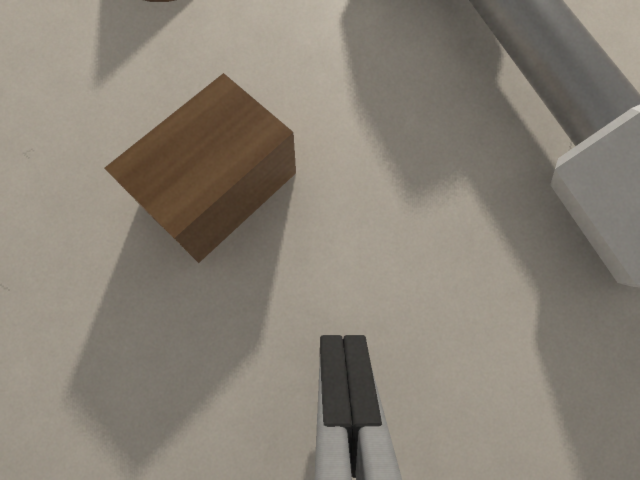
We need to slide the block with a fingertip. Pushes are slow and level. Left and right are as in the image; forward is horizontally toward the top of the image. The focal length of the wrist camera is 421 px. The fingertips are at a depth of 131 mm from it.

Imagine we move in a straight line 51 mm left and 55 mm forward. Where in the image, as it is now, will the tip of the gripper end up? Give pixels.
(192, 195)

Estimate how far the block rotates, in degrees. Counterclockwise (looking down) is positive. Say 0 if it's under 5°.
-31
